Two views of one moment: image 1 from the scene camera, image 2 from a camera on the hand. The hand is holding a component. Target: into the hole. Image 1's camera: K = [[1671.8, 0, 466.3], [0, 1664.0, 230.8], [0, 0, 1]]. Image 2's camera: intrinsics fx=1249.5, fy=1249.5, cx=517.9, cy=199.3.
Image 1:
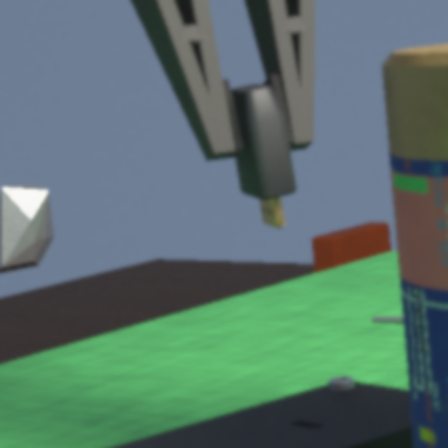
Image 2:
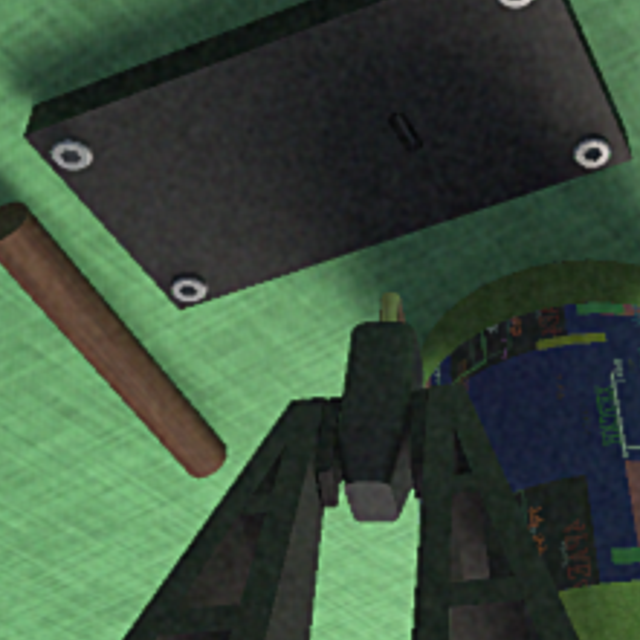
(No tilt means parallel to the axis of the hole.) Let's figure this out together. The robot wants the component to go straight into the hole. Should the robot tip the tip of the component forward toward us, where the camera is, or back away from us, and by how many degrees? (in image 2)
Back away from us, 4 degrees.
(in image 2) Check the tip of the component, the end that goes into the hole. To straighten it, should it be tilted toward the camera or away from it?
Away from it
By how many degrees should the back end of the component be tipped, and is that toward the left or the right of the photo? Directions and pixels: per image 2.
5°, toward the right.
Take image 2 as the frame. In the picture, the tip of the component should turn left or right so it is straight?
left
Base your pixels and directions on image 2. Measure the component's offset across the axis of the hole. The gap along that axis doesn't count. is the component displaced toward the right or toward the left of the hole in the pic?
toward the left
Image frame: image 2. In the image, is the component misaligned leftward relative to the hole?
Yes
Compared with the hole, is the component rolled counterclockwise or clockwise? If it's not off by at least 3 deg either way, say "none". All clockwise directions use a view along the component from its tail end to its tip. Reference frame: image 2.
Clockwise
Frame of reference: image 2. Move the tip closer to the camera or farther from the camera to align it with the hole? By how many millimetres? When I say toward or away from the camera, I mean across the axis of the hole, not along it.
4 mm farther
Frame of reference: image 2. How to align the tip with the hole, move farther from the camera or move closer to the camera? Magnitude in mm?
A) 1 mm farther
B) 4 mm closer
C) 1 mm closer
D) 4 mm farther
D
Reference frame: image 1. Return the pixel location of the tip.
(274, 224)
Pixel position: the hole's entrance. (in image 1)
(307, 424)
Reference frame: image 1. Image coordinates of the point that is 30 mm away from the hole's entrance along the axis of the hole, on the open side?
(294, 285)
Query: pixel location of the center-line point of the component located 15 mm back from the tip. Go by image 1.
(262, 155)
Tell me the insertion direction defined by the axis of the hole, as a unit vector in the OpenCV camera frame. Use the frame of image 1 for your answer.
[0.08, 0.99, 0.14]
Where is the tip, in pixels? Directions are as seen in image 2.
(393, 309)
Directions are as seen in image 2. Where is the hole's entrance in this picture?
(405, 132)
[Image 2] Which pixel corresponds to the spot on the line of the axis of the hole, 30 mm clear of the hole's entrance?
(406, 264)
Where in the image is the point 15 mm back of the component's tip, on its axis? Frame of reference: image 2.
(383, 402)
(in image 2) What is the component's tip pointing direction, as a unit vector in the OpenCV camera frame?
[0.02, -0.73, 0.68]
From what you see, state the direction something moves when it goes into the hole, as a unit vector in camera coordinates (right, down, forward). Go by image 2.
[-0.07, -0.68, 0.73]
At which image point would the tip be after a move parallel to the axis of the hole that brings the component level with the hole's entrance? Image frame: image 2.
(393, 111)
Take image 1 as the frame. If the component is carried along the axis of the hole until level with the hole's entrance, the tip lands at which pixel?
(293, 421)
